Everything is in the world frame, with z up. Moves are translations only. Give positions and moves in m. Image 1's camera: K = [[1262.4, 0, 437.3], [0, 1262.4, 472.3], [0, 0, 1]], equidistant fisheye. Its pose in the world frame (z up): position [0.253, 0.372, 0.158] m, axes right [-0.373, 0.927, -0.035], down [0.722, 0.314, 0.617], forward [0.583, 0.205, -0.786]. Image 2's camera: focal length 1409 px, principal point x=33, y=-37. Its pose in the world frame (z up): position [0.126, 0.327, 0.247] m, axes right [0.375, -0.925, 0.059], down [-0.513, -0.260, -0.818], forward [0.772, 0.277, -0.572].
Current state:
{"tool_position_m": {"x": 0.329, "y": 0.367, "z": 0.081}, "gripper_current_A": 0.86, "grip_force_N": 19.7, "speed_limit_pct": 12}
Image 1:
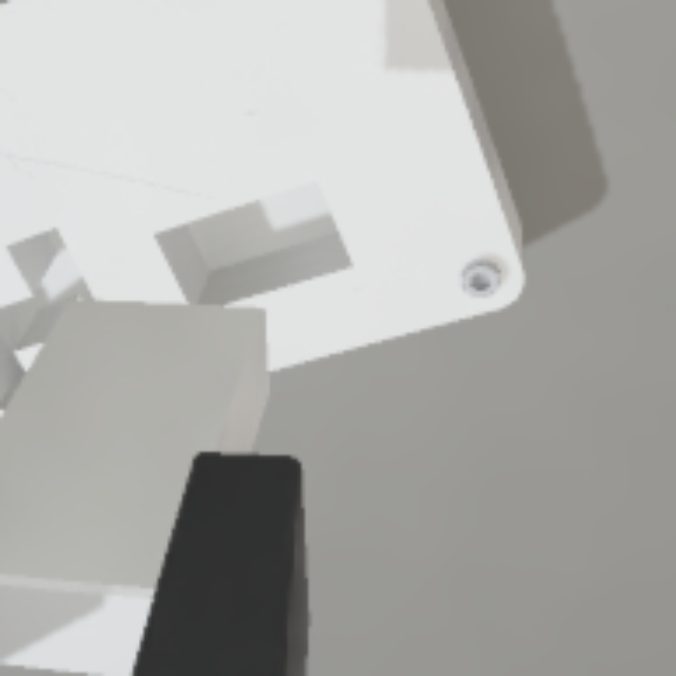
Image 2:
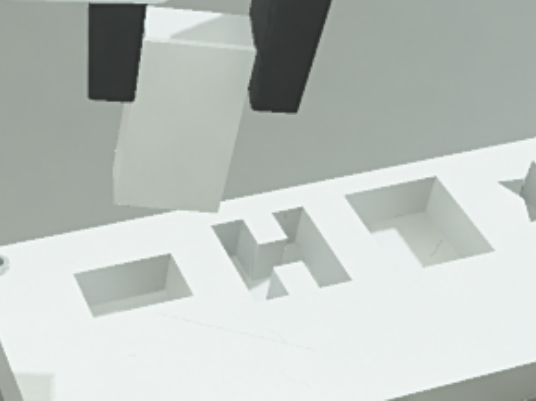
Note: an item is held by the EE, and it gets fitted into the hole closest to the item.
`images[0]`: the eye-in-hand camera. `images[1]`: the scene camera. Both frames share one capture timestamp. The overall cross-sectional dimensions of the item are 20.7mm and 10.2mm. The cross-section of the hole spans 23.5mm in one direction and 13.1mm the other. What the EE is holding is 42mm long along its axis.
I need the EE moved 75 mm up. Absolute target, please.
{"x": 0.329, "y": 0.367, "z": 0.156}
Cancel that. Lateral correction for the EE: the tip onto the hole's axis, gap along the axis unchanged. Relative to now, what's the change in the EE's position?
{"x": 0.007, "y": 0.005, "z": 0.000}
